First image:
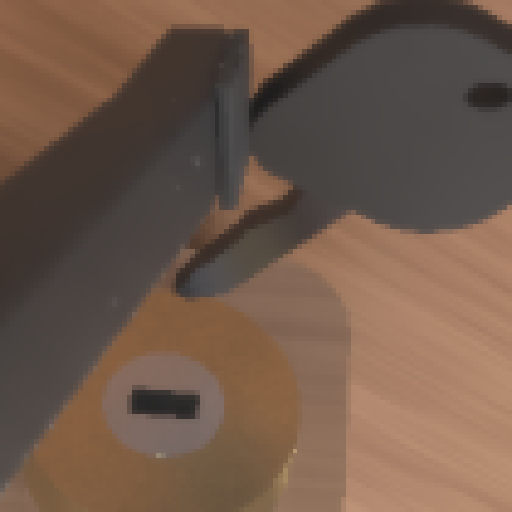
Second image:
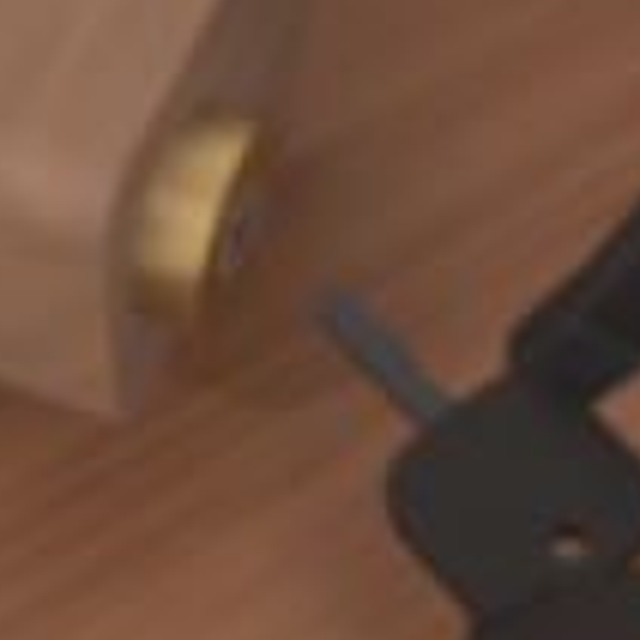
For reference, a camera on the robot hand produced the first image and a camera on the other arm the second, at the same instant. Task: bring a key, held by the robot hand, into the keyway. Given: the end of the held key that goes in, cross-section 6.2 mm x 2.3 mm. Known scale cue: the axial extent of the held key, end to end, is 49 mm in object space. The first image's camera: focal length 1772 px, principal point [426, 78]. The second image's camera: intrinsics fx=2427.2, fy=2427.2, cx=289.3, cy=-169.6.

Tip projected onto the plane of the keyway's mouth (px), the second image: [241, 261]
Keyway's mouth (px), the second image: [240, 227]
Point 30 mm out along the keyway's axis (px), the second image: [478, 305]
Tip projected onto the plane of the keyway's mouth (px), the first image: [173, 347]
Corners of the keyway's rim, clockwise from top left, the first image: [131, 387], [199, 394], [197, 420], [127, 413]
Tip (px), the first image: [181, 286]
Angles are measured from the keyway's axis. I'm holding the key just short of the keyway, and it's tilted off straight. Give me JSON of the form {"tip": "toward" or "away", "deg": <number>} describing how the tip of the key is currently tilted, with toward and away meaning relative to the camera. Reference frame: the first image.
{"tip": "away", "deg": 2}
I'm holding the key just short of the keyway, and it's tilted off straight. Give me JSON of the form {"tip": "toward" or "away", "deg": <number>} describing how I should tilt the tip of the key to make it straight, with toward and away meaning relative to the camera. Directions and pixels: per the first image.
{"tip": "toward", "deg": 2}
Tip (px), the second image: [324, 288]
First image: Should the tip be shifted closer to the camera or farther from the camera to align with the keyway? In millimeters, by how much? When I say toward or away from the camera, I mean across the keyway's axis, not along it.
Closer, 6.8 mm
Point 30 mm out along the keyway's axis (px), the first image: [189, 225]
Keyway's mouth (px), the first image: [164, 403]
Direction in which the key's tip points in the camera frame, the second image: [-0.60, -0.54, 0.59]
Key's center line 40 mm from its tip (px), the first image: [455, 102]
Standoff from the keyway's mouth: 10.9 mm
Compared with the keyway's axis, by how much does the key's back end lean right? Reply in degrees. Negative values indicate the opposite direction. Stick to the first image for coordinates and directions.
31
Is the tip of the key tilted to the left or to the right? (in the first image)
The tip is tilted to the left.
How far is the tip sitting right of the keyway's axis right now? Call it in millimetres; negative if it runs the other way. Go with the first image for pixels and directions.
0.1
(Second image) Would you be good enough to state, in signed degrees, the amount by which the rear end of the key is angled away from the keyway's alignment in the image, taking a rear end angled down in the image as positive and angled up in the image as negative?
+25°
